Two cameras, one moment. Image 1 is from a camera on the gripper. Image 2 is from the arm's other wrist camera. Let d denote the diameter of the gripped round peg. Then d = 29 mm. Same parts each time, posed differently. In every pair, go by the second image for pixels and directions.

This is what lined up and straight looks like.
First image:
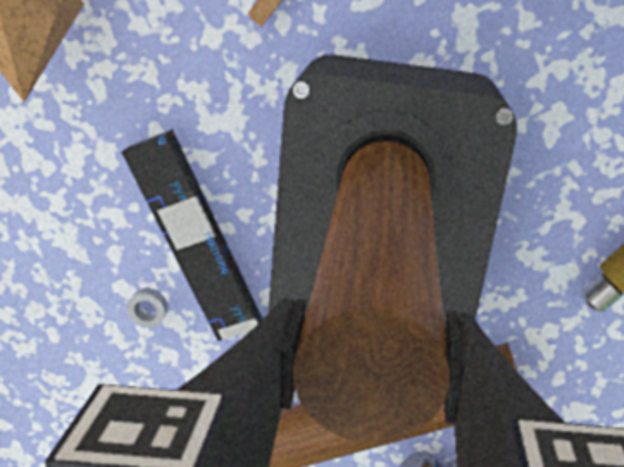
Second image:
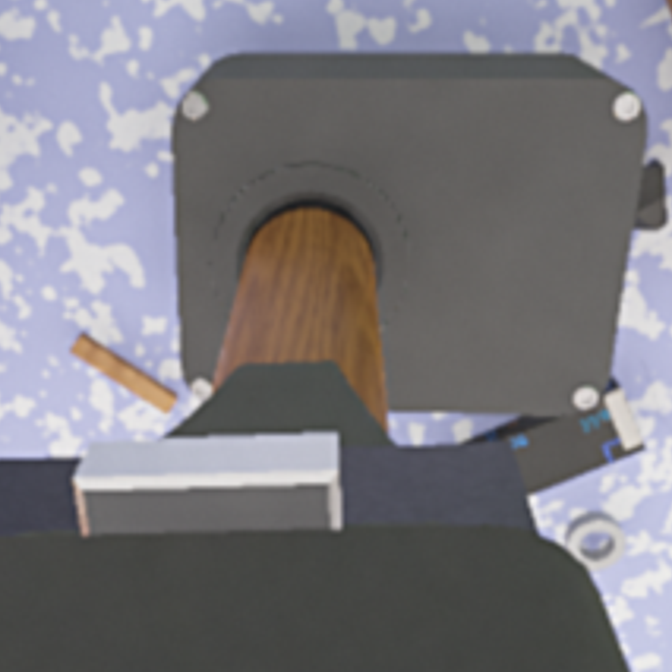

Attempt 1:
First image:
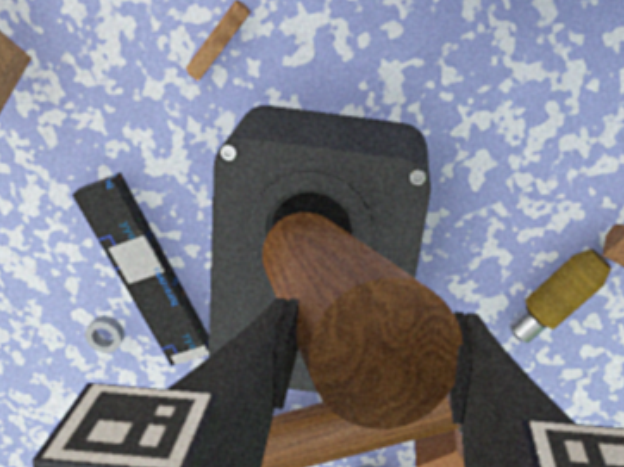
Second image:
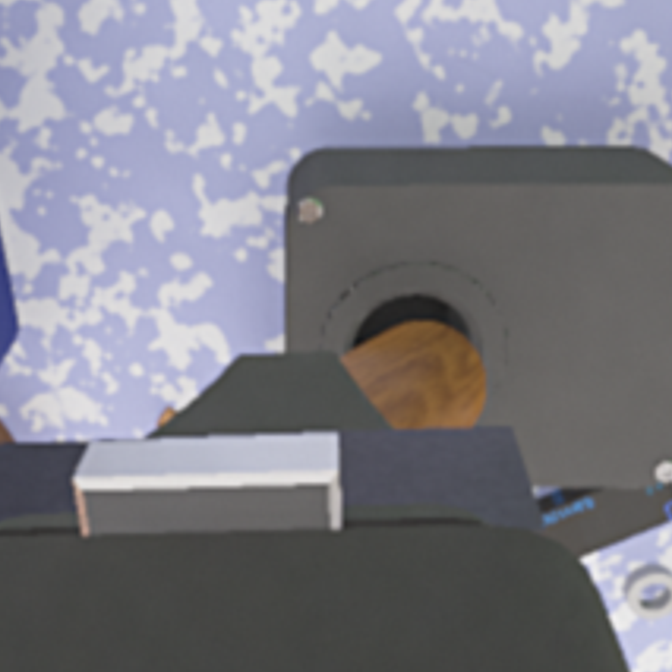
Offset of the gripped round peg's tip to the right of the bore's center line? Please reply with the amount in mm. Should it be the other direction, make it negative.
0

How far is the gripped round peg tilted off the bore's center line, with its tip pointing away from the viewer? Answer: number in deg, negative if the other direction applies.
+18

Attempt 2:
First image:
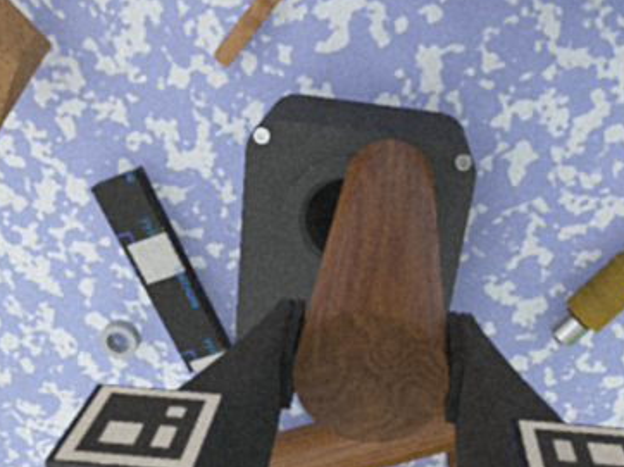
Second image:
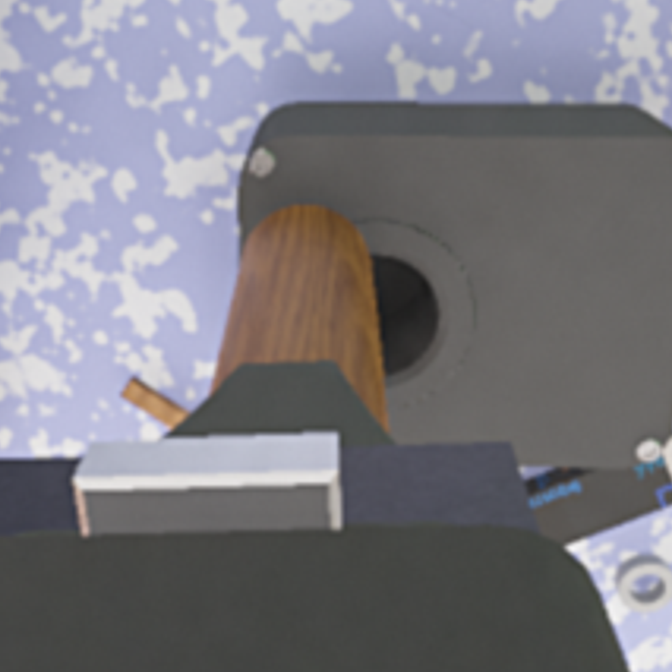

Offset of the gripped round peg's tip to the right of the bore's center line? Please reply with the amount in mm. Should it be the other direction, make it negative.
-15

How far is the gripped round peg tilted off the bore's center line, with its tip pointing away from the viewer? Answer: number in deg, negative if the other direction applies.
-1

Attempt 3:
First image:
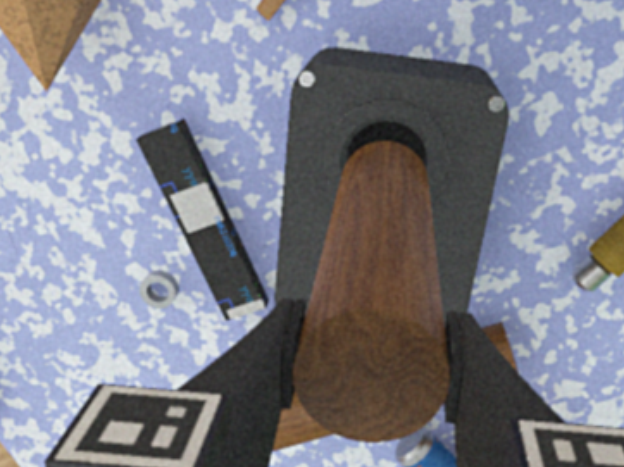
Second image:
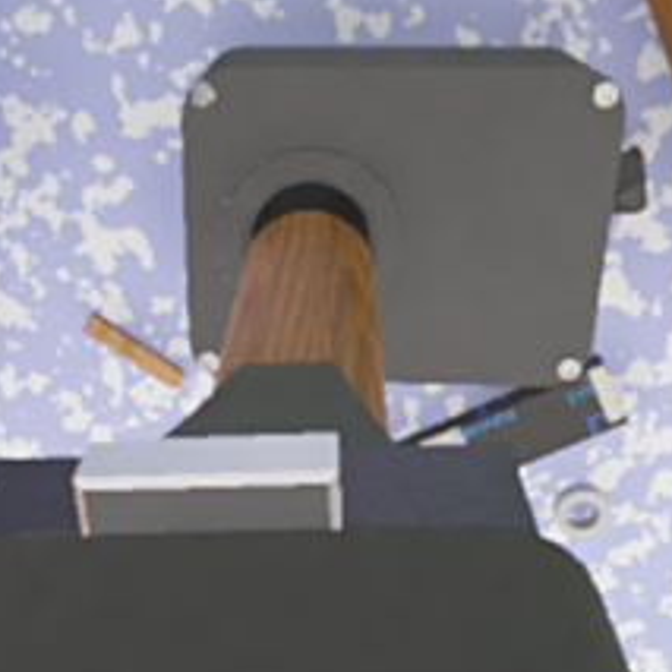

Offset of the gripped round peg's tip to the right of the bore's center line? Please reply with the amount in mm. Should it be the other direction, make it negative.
0

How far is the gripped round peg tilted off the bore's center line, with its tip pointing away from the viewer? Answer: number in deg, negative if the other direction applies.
0

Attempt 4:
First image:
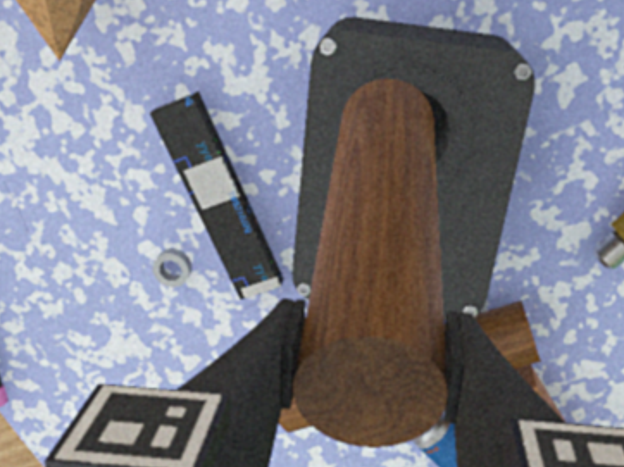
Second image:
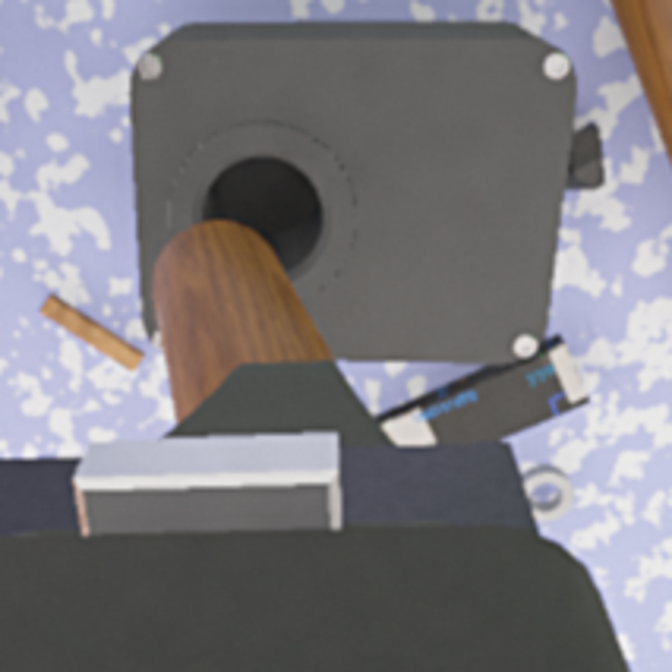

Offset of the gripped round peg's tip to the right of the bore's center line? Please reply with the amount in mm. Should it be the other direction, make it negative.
-6

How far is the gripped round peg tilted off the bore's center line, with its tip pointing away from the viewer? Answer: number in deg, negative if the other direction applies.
+4
